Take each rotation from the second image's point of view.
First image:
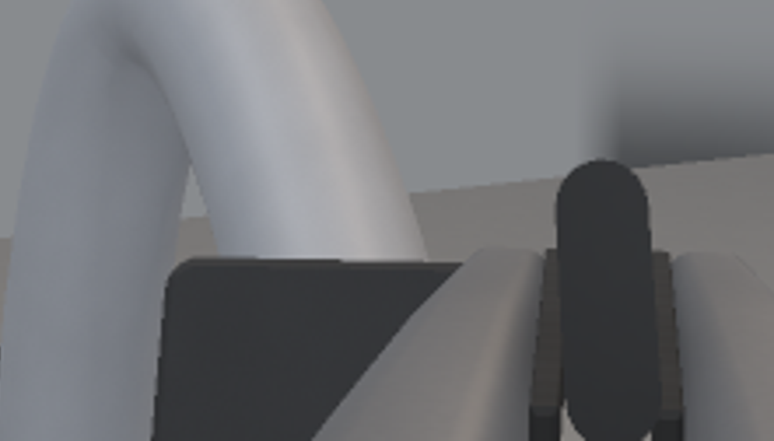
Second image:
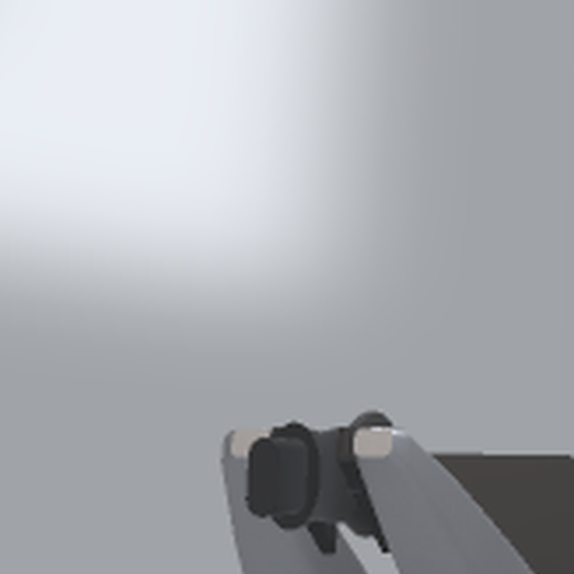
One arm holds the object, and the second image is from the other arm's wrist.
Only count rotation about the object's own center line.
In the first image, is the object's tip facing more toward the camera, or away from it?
away
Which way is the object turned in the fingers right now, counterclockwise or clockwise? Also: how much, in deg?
clockwise, 4°
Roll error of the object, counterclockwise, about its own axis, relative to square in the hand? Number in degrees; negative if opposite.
-4
